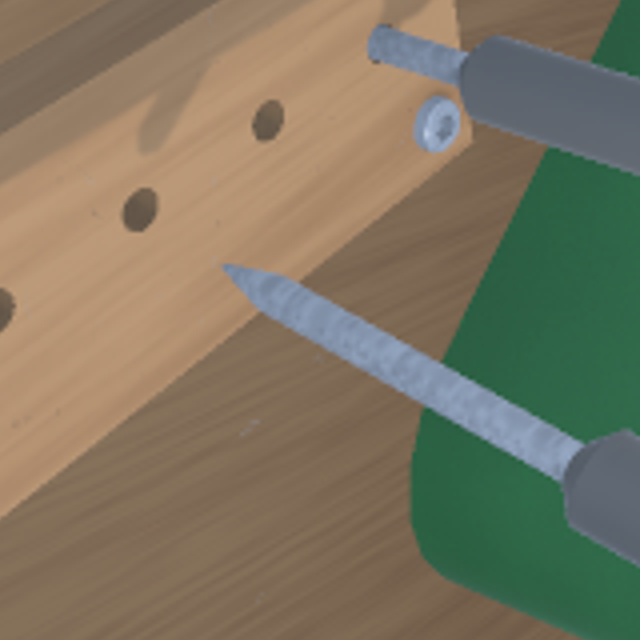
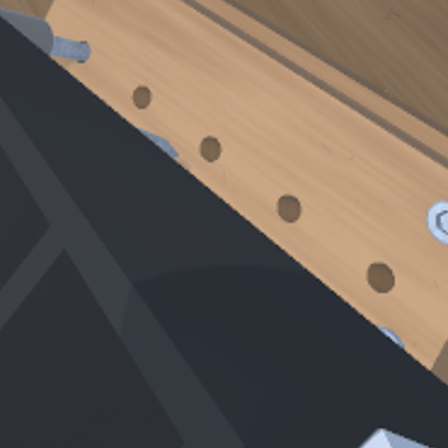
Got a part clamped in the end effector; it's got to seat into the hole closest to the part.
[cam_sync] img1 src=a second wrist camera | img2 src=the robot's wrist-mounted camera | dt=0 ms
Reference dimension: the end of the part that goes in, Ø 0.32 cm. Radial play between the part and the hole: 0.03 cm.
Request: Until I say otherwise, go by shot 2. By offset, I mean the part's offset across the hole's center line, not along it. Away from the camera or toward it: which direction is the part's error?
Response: Toward the camera.
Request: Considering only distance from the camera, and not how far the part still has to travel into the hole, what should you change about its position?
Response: Move it farther from the camera
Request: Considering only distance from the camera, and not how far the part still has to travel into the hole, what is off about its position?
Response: It is too close to the camera
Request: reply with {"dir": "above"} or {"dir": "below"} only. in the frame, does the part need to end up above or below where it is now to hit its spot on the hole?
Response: {"dir": "above"}
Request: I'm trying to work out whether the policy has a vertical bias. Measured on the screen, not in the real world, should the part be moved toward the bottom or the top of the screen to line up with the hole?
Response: Top
